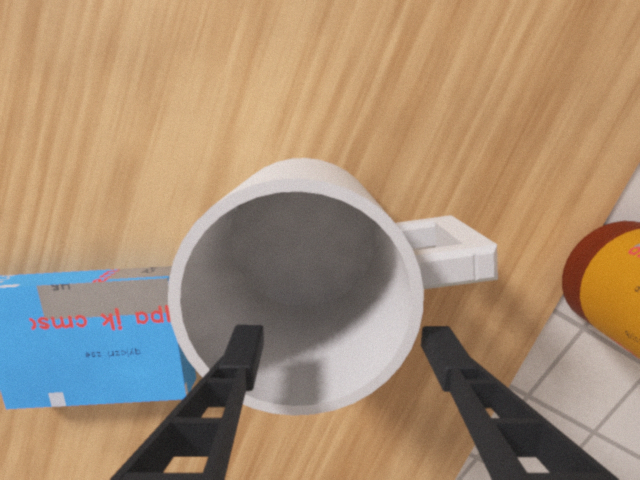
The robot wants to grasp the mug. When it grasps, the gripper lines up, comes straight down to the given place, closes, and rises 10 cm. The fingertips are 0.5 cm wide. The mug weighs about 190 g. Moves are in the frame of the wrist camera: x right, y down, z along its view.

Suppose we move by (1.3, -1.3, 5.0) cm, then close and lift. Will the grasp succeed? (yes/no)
yes
